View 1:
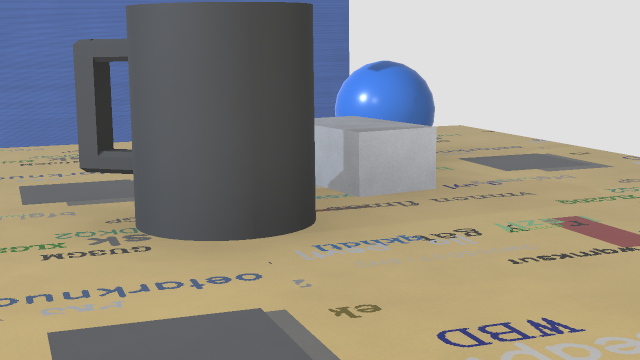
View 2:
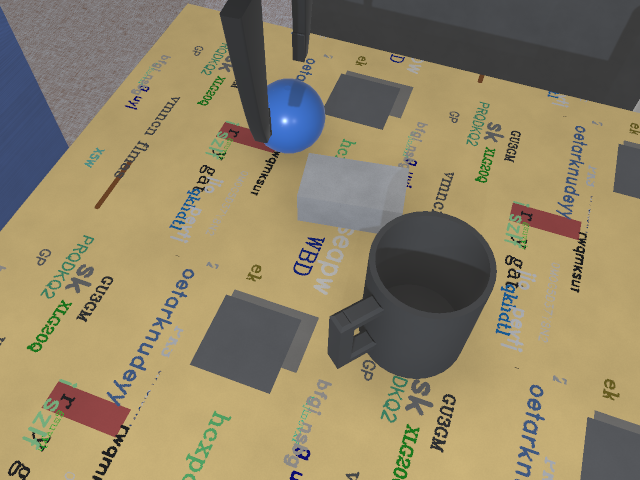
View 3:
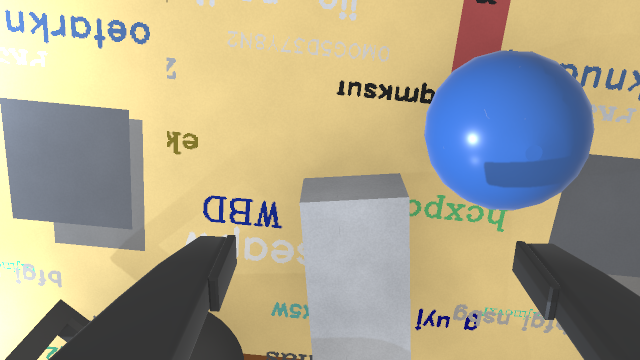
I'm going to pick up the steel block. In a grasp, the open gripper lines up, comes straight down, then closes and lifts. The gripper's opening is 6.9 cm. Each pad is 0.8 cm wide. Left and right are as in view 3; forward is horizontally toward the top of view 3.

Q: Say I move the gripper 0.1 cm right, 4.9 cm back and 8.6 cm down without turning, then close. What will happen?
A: It's held firmly, and lifts cleanly.

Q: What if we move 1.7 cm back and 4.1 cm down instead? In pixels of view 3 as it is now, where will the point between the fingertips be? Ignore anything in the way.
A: (363, 241)

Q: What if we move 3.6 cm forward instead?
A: (379, 108)

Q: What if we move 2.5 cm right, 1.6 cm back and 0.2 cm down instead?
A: (465, 304)

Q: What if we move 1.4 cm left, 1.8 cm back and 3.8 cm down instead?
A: (321, 248)

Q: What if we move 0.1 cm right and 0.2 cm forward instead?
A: (380, 244)

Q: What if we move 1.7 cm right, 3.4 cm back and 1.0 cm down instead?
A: (425, 343)

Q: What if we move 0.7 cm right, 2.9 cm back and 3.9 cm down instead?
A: (384, 277)
